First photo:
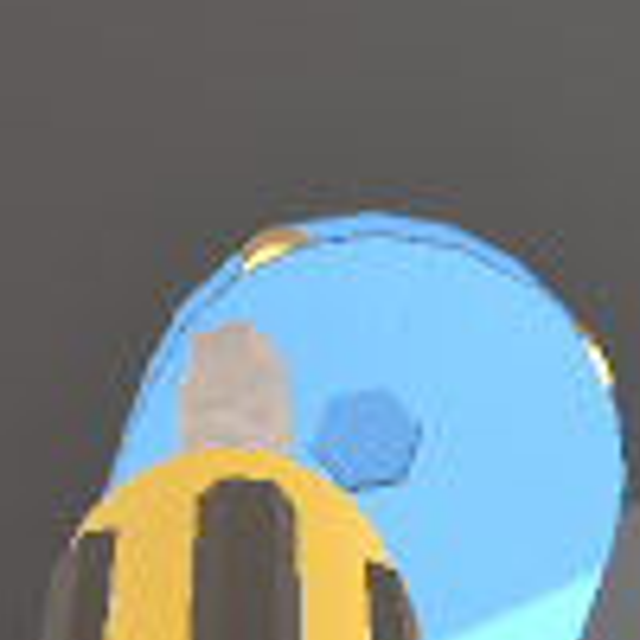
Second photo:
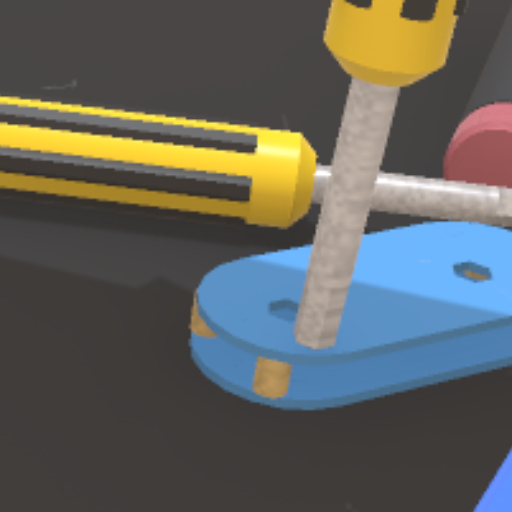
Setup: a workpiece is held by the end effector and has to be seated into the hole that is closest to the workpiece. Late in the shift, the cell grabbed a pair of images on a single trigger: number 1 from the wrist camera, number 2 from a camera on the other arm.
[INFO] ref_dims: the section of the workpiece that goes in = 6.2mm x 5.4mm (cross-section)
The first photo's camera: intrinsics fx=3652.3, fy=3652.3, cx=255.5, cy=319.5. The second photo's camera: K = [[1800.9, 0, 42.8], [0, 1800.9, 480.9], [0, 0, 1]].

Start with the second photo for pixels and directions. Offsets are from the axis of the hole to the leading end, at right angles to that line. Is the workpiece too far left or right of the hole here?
right
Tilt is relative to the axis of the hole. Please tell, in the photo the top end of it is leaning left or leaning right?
right
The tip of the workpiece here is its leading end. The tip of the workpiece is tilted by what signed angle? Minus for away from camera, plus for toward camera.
+2°
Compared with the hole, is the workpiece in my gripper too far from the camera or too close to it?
It's too close to the camera.
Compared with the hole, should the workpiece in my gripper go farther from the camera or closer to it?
It should go farther from the camera.
